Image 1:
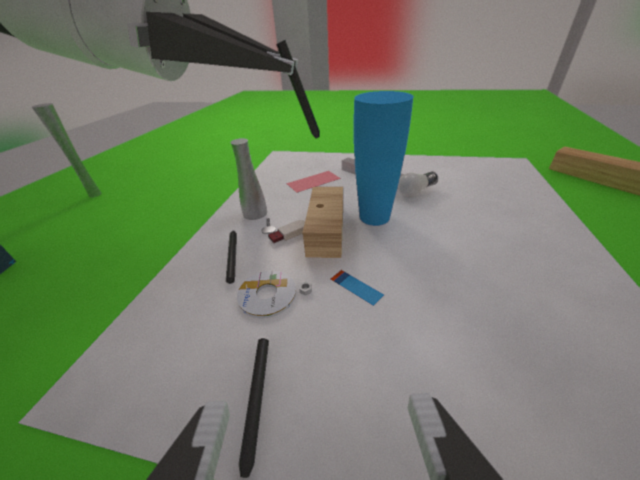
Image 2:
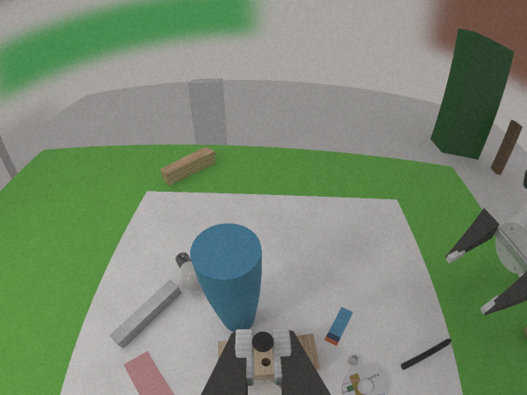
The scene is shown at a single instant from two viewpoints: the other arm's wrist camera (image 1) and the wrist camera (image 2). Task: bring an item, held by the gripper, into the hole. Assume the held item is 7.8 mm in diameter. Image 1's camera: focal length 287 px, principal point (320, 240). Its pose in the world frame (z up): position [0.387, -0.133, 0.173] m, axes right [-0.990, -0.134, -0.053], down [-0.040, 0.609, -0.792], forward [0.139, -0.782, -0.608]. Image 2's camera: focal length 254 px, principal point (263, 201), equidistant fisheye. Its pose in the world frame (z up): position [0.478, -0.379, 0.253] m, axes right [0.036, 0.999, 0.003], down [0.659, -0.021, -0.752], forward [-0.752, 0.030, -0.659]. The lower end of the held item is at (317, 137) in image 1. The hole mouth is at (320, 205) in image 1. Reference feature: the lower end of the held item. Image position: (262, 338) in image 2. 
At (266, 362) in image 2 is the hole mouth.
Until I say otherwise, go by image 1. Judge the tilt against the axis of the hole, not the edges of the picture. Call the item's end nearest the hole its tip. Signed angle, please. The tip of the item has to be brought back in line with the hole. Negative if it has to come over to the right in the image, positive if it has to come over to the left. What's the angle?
18°

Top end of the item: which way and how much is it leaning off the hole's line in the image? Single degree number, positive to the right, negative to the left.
-18°

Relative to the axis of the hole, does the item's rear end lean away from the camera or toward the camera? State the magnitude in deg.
Away, 4°

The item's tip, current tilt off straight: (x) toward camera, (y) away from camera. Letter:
x

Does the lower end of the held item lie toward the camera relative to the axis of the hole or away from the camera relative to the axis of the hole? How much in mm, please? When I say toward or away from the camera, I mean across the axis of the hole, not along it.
Away, 2.6 mm

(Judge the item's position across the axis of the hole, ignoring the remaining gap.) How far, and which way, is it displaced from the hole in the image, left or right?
1.6 mm right

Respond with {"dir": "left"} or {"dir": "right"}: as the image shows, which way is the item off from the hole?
{"dir": "right"}
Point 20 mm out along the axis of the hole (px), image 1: (318, 187)
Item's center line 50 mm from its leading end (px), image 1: (293, 74)
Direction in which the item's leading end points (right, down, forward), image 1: [0.37, 0.77, 0.52]
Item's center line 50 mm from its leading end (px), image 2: (262, 340)
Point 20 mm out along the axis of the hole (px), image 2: (266, 356)
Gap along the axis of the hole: 65.4 mm
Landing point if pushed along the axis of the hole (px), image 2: (262, 361)
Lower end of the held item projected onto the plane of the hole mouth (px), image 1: (321, 204)
